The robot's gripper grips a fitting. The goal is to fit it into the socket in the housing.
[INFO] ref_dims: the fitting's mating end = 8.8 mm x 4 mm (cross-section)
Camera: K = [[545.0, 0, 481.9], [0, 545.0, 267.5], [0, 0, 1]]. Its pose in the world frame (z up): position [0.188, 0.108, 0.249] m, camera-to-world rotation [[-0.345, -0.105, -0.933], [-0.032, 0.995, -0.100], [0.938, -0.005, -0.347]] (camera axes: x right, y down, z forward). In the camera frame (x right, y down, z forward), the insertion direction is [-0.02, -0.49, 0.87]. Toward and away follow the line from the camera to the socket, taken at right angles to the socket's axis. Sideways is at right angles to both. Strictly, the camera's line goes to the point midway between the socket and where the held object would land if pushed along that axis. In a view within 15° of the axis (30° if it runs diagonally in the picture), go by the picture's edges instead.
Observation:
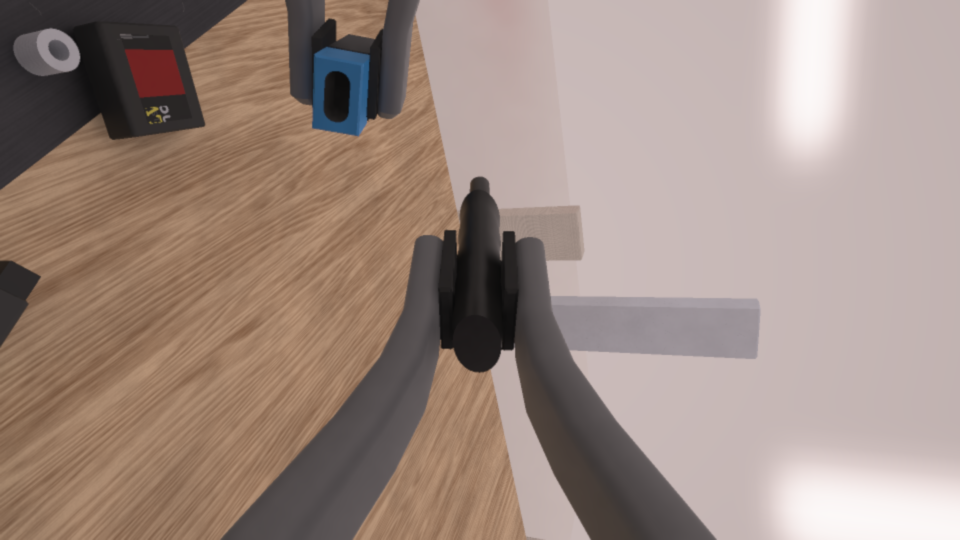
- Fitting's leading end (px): (480, 194)
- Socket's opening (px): (336, 97)
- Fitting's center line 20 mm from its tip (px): (479, 254)
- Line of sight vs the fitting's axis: 32°
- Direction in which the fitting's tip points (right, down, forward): [0.01, -0.64, 0.77]
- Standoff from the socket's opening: 1.3 mm
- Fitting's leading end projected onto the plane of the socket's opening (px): (480, 191)
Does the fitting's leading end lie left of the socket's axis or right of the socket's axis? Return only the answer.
Right
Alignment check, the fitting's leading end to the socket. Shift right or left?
Left
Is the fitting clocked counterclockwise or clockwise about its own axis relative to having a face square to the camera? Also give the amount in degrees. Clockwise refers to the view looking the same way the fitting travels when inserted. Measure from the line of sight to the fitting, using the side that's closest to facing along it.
4° counterclockwise
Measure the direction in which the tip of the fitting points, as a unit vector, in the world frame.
[-0.65, -0.71, -0.26]
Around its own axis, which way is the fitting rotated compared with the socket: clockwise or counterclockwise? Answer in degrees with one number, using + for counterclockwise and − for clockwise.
14
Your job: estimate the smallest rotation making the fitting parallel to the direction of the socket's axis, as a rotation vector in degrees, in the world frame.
[5, -1, -9]
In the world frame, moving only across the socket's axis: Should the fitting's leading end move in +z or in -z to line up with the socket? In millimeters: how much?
22.0 mm -z
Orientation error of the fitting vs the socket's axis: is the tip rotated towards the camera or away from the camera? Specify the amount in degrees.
10° towards
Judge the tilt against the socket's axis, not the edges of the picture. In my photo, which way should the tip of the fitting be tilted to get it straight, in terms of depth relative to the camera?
Away from the camera
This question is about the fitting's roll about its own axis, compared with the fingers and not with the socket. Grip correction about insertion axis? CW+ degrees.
+4°
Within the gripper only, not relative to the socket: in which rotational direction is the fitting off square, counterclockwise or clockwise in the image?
Counterclockwise
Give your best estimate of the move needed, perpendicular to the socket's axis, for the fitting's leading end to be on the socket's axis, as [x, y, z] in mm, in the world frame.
[20.5, -14.7, -22.0]
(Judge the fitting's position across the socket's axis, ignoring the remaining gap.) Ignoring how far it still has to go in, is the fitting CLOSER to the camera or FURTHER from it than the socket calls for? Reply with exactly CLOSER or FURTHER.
FURTHER
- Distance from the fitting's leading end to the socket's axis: 33.5 mm
